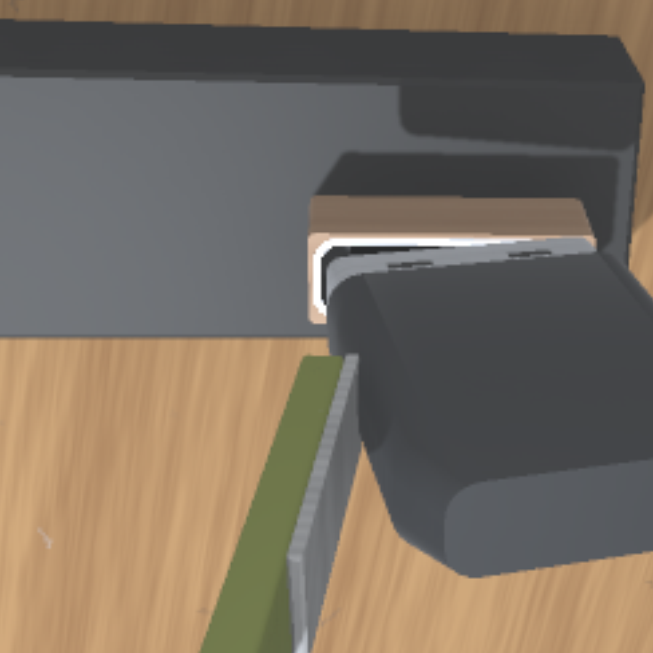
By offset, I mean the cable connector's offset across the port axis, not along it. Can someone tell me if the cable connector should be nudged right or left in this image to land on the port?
It should be nudged left.
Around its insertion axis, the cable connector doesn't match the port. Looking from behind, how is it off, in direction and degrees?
Counter-clockwise by 2°
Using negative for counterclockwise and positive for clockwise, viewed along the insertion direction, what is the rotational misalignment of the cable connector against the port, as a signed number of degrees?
-2°
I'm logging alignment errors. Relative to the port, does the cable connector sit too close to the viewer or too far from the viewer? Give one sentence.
It sits too close to the viewer.
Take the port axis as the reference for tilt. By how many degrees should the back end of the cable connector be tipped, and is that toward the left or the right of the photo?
10°, toward the left.
